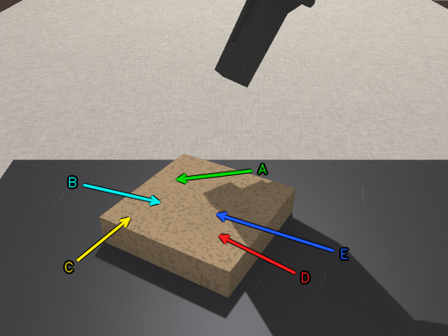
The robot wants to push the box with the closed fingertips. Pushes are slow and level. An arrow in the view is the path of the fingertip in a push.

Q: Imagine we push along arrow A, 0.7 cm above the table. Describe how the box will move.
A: It slides, and turns counterclockwise by about 25° (seen from above).
